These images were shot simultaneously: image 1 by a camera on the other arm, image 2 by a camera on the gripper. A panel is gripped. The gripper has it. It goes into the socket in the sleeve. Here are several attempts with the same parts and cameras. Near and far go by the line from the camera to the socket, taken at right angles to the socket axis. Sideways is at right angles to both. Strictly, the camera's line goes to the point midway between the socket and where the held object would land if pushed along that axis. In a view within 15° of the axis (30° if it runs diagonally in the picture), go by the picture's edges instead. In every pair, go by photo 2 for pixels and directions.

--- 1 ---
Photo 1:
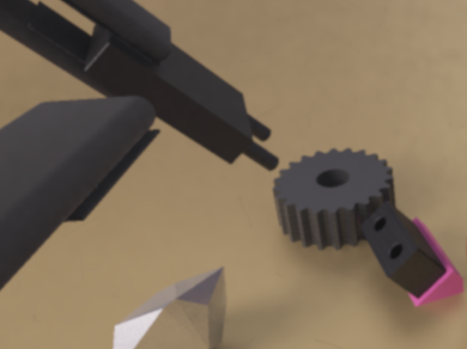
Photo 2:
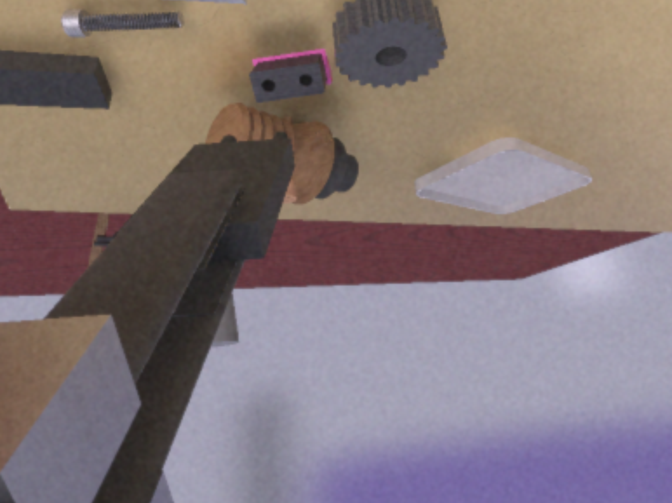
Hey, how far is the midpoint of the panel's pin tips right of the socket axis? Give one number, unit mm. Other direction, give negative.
-2
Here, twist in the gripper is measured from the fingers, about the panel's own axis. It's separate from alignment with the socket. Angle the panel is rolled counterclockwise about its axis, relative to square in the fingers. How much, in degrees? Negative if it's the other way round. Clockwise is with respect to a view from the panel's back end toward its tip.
0
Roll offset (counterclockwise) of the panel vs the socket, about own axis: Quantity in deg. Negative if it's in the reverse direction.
-5
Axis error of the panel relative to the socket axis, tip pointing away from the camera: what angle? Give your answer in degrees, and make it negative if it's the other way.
2
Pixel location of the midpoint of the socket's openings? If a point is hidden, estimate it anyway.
(287, 83)
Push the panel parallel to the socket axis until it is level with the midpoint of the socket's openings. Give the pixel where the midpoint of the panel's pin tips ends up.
(282, 82)

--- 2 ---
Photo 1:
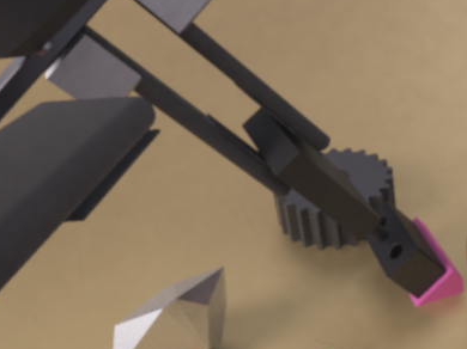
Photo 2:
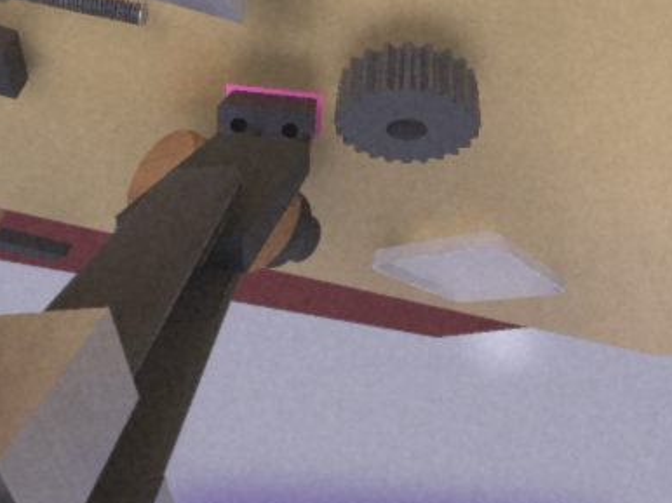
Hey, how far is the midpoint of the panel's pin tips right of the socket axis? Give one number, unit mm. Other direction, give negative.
6
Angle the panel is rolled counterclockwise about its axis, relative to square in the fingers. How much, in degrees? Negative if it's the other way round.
-7
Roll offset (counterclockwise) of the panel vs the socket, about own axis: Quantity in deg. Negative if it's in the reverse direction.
3
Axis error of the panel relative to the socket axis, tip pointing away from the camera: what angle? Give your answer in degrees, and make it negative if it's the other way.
-7
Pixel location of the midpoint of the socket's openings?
(264, 128)
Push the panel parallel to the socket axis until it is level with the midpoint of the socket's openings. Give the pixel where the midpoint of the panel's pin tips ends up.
(282, 129)

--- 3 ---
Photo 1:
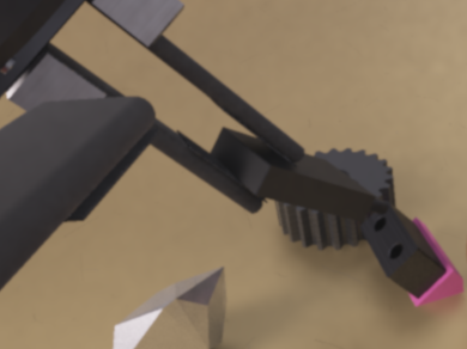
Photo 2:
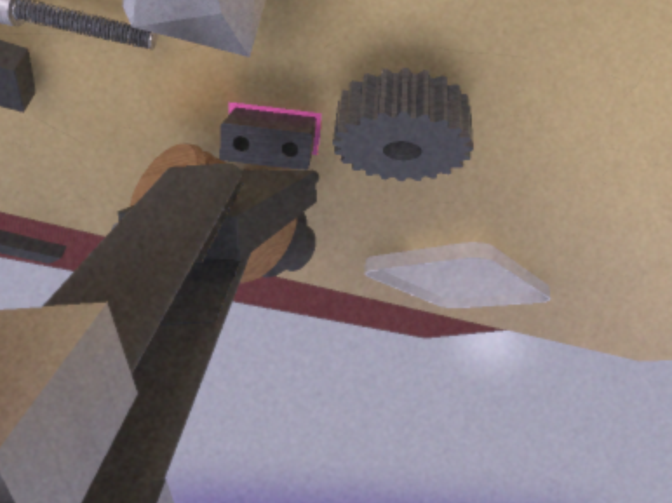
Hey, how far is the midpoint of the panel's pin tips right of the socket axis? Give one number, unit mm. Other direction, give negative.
13
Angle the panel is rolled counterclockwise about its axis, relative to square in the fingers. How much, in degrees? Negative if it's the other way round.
2
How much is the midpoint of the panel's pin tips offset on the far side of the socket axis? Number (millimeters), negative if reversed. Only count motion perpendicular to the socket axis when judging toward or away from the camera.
2
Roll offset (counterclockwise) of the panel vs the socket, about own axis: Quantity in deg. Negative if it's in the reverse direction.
12
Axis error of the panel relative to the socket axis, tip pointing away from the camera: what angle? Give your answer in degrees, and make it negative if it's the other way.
8
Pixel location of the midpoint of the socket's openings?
(265, 147)
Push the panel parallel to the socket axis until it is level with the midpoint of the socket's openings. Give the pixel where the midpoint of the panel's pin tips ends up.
(293, 162)

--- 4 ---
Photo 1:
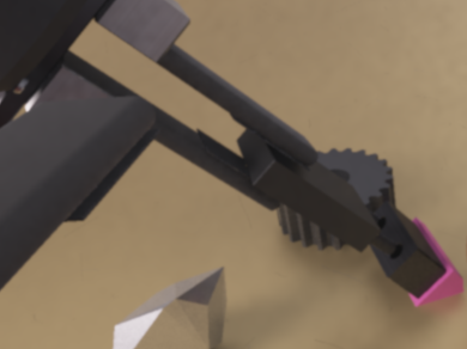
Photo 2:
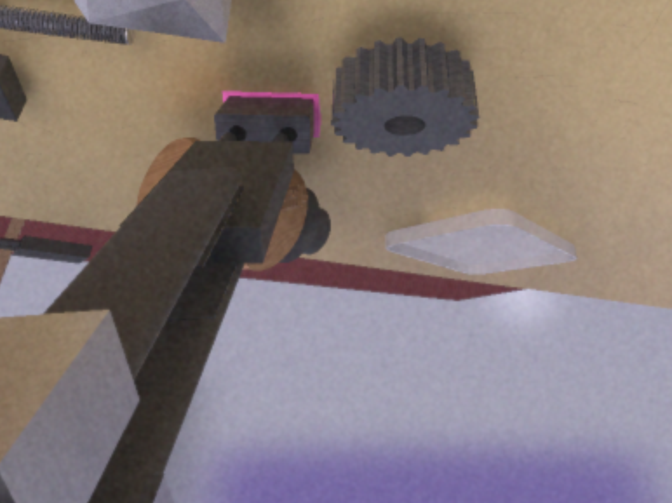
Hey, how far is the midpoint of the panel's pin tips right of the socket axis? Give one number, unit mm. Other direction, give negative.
-2
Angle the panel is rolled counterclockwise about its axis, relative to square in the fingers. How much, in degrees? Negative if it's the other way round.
-5
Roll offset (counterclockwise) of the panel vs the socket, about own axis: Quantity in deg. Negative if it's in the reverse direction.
1
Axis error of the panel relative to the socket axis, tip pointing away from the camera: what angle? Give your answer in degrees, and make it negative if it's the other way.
3
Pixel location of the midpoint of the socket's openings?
(263, 134)
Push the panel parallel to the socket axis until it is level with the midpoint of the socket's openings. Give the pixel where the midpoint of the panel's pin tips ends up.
(257, 134)
